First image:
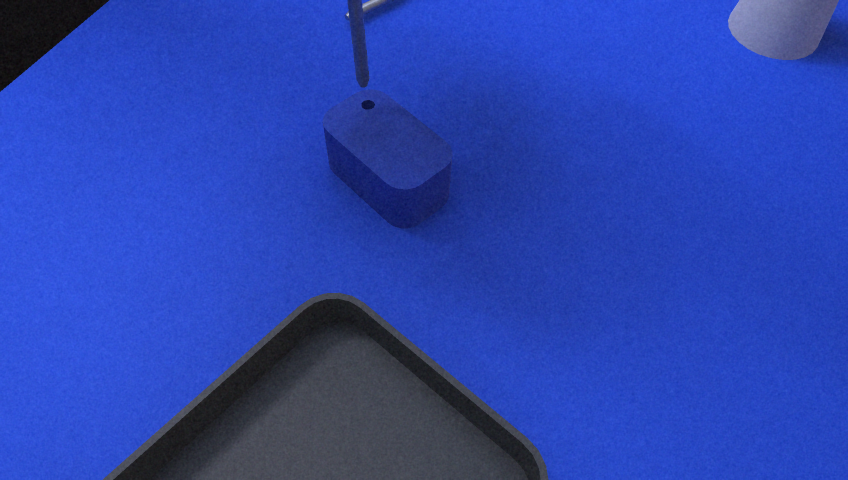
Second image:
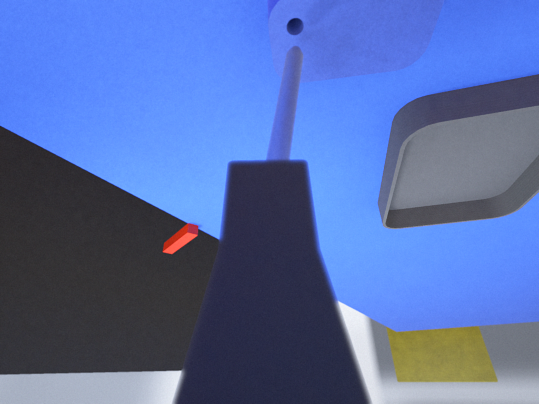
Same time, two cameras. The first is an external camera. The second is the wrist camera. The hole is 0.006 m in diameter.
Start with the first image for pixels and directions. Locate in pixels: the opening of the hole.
(368, 104)
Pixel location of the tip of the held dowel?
(363, 85)
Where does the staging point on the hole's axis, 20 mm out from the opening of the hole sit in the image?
(365, 69)
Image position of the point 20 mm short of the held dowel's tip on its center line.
(359, 42)
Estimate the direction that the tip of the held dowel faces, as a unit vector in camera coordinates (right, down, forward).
[0.02, 0.68, 0.73]
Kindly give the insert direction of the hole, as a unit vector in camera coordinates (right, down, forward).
[-0.02, 0.56, 0.83]
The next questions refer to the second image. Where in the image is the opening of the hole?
(295, 26)
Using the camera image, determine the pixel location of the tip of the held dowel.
(295, 51)
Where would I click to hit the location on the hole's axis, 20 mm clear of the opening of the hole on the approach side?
(299, 62)
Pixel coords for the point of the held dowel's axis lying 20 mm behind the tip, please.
(289, 88)
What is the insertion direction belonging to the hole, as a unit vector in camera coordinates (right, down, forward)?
[-0.02, -0.87, 0.50]
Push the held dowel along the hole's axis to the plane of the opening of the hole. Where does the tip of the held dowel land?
(293, 30)
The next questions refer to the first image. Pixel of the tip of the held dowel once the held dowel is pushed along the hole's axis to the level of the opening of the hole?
(364, 105)
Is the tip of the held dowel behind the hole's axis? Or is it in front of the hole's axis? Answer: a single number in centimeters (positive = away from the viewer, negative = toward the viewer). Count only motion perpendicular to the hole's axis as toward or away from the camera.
-0.03
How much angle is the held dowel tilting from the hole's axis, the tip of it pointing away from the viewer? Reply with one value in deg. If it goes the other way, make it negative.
-10
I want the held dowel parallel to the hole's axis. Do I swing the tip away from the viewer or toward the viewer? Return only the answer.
away
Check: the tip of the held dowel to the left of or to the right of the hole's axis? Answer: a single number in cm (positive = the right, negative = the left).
-0.14
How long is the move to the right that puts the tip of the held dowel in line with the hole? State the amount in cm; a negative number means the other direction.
0.14
